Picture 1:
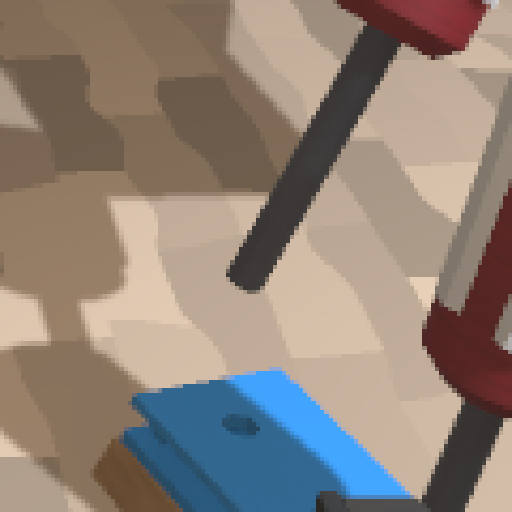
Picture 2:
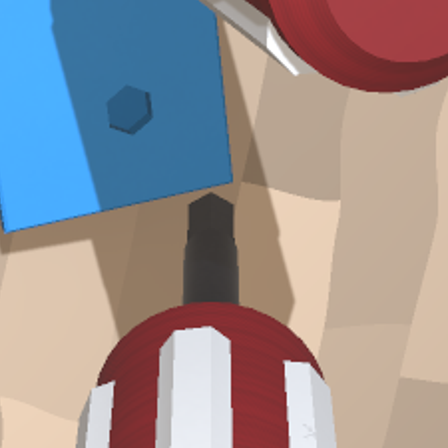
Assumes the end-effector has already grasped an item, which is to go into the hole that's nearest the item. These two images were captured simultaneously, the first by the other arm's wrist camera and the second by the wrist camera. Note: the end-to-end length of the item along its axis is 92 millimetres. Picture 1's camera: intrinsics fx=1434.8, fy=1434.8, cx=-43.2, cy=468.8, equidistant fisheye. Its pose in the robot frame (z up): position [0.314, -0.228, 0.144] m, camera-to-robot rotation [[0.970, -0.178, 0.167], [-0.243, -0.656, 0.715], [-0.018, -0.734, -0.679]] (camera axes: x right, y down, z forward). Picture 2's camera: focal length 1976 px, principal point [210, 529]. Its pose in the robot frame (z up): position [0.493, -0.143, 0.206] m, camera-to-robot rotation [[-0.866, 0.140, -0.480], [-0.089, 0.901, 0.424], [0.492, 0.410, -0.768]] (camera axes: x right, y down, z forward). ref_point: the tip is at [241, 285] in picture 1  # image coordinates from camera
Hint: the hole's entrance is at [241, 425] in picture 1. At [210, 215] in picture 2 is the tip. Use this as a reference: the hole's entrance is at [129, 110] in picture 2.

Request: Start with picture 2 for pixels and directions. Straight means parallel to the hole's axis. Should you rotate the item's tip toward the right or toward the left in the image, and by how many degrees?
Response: Toward the left, 19°
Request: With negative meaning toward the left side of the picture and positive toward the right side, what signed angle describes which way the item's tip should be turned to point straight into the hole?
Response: -19°
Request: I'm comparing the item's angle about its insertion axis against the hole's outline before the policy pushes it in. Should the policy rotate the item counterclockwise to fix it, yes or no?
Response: Yes.
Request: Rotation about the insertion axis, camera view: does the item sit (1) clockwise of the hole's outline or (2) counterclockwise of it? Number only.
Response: 1
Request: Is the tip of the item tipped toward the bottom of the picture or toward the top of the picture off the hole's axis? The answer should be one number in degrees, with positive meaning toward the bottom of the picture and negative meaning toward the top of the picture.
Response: -3
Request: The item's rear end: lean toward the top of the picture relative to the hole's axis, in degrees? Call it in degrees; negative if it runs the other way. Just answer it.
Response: -3
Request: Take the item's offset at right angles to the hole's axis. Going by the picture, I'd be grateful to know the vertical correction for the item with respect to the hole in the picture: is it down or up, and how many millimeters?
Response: Up, 5.6 mm
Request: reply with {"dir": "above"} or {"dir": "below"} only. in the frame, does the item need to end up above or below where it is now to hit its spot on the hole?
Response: {"dir": "above"}
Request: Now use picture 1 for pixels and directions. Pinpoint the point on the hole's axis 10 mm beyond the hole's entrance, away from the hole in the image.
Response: [259, 368]
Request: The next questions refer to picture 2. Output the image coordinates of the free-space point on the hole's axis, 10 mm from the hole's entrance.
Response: [156, 137]
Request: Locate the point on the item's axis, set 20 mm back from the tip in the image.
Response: [210, 297]
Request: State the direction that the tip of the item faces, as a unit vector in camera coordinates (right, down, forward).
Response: [0.00, -0.53, 0.85]
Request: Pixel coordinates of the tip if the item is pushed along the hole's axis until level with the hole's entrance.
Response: [154, 155]
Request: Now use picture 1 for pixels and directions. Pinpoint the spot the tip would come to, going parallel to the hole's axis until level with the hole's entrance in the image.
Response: [205, 404]
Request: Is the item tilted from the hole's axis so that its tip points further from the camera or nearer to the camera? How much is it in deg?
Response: 14 degrees nearer
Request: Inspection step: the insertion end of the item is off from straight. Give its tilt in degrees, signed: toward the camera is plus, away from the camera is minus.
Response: 14°
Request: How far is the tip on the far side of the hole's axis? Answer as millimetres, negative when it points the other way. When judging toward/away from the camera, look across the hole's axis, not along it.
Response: 2.5
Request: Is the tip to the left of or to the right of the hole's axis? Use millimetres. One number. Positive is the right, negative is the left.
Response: -5.8
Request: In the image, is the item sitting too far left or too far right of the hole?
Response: Left
